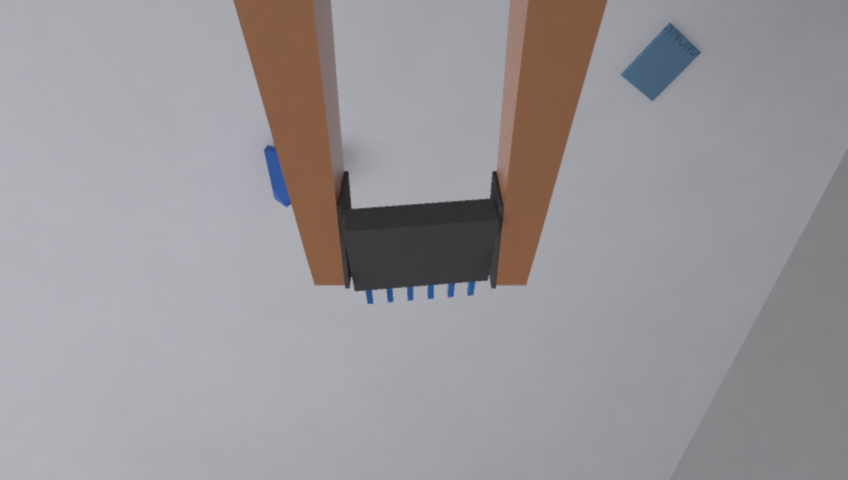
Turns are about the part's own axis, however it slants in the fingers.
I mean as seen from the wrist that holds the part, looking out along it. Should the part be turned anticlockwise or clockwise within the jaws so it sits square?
clockwise
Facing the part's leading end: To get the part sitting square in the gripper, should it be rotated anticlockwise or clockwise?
anticlockwise
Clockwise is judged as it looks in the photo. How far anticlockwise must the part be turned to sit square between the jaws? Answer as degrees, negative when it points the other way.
-5
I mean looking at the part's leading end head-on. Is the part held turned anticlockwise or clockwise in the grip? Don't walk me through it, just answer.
clockwise
